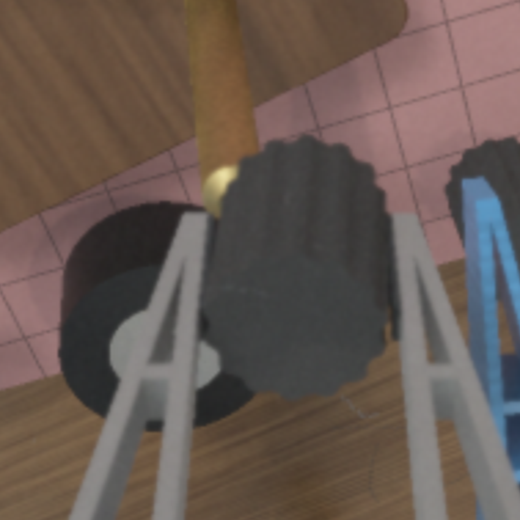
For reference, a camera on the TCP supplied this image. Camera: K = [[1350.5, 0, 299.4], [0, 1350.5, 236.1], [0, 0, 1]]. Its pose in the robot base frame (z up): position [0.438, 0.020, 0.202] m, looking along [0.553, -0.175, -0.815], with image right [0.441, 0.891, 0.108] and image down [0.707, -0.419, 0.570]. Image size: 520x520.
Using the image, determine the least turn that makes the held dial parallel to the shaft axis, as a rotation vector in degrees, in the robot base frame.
[-8, 4, 0]
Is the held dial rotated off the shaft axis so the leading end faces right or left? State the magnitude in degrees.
8.8 deg right
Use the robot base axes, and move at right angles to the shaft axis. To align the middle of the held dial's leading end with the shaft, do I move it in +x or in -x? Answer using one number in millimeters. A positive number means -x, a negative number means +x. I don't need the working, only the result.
3.6
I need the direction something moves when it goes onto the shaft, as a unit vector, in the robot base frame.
[0.00, 0.00, -1.00]
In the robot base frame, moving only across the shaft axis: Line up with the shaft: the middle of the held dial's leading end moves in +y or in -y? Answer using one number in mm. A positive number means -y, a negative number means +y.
7.5
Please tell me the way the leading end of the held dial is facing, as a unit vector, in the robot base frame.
[0.08, 0.14, -0.99]
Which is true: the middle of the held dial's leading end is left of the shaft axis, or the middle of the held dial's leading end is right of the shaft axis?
right
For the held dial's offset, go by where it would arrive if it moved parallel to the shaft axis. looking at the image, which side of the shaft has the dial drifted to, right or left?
right
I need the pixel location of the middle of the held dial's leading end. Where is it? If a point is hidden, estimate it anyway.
[305, 205]
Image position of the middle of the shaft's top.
[235, 202]
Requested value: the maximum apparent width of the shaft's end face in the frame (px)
35
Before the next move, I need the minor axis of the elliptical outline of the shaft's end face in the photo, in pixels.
29
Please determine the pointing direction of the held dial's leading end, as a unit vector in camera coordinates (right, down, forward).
[0.05, -0.57, 0.82]
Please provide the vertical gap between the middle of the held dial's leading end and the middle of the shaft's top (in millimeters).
1.6
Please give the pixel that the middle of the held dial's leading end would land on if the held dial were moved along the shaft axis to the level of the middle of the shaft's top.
[303, 198]
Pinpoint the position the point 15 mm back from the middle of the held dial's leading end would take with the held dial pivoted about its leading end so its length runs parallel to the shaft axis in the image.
[320, 280]
